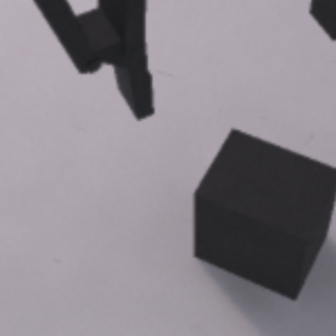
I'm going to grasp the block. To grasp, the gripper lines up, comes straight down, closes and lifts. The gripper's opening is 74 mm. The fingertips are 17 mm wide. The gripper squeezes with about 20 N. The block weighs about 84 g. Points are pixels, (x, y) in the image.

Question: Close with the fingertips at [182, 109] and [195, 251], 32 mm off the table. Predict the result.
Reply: A finger catches its edge, and pushes it aside.
